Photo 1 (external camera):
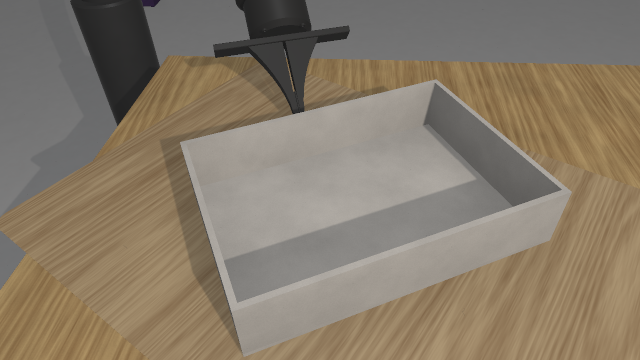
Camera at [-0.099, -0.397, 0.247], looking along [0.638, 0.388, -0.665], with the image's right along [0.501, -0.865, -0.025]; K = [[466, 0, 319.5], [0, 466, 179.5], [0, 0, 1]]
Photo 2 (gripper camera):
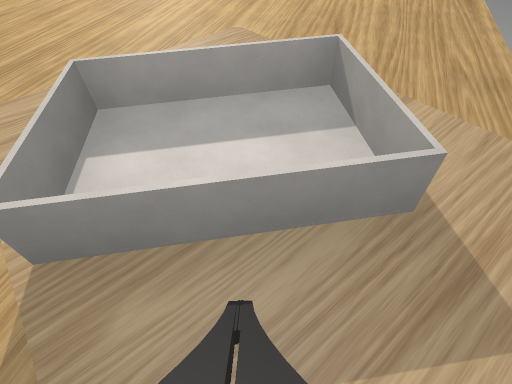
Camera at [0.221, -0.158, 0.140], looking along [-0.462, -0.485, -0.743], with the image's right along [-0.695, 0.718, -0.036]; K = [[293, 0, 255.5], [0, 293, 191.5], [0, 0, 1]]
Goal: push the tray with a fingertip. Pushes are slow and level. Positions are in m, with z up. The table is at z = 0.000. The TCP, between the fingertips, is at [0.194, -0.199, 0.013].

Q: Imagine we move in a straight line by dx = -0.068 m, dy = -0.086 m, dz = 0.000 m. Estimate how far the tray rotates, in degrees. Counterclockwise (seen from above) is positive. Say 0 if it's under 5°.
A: 0
